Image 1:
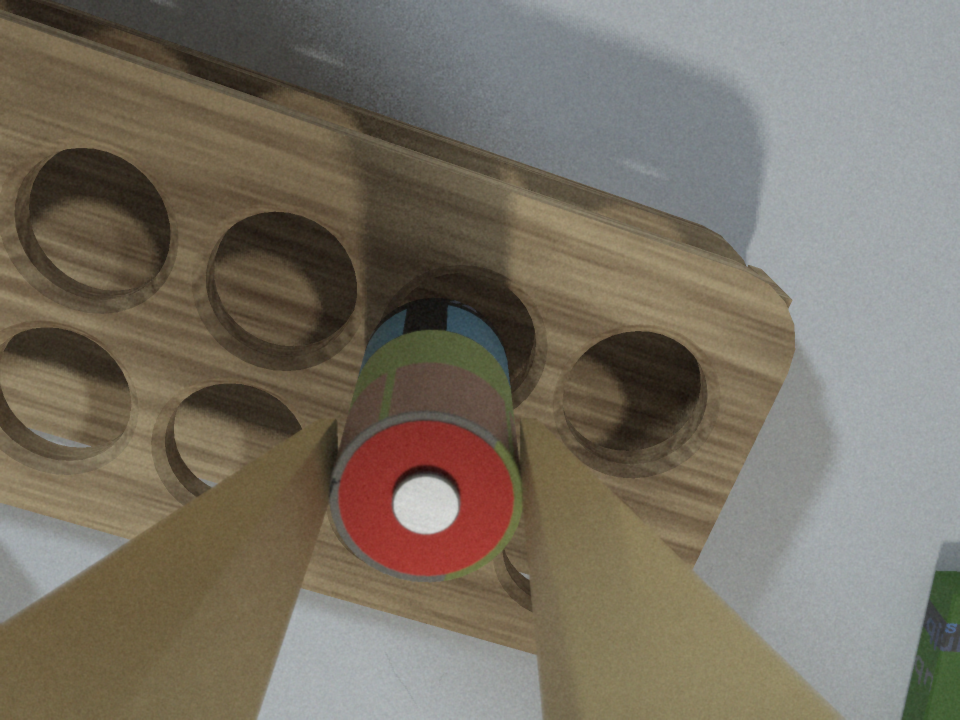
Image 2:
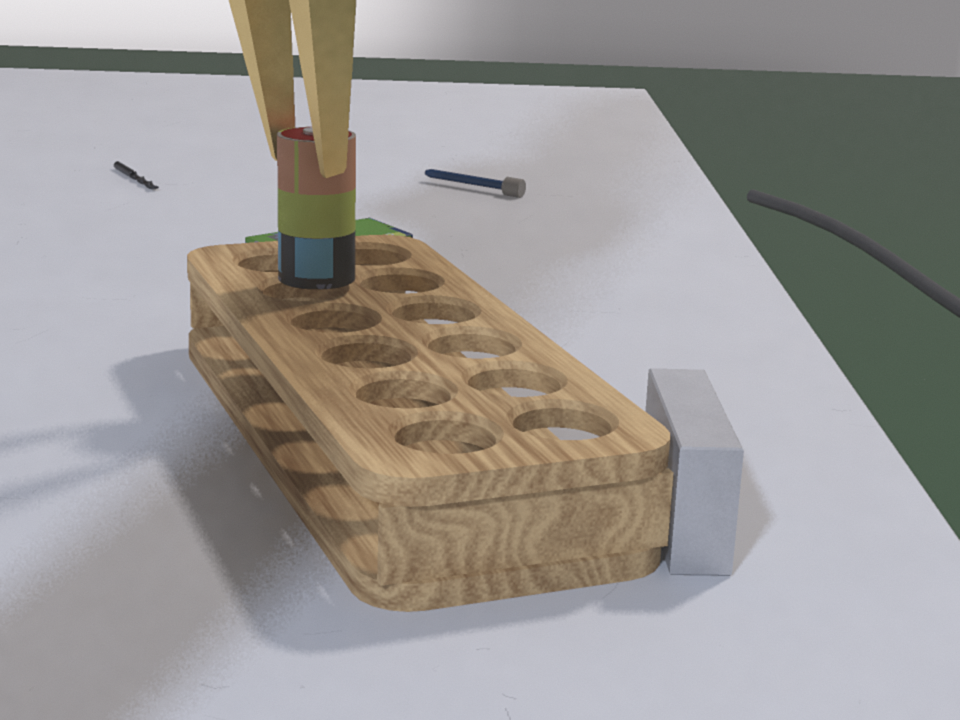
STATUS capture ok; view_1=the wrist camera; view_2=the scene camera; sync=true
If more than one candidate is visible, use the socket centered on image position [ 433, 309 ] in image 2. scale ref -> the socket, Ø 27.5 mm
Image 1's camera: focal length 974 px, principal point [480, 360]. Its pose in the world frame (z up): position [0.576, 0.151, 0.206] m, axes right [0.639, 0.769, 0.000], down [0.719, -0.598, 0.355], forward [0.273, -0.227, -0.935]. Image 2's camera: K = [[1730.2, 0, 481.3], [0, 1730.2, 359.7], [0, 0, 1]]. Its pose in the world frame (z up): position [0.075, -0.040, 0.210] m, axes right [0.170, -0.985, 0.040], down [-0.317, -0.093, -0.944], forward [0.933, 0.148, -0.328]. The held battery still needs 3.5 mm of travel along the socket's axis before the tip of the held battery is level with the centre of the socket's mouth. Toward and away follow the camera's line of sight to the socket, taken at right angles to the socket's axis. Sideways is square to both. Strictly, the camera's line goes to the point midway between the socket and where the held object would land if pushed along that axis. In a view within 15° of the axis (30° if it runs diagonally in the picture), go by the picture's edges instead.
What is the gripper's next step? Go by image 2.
Move the held battery 39.2 mm right and 19.3 mm towards the camera. Then guide it straight in.
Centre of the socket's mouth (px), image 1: [233, 453]
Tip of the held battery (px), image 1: [435, 365]
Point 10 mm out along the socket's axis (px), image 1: [220, 478]
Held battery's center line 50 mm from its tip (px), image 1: [426, 500]
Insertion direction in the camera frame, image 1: [0.00, -0.35, 0.94]
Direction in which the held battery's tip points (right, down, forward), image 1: [-0.02, -0.36, 0.93]
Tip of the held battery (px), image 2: [316, 279]
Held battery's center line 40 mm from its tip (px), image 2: [316, 163]
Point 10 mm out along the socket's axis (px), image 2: [434, 280]
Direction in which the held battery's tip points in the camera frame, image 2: [-0.03, 0.95, 0.32]
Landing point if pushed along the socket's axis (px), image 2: [316, 289]
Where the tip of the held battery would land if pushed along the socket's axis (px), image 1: [436, 358]
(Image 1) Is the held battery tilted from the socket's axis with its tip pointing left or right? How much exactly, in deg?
Left, 1°
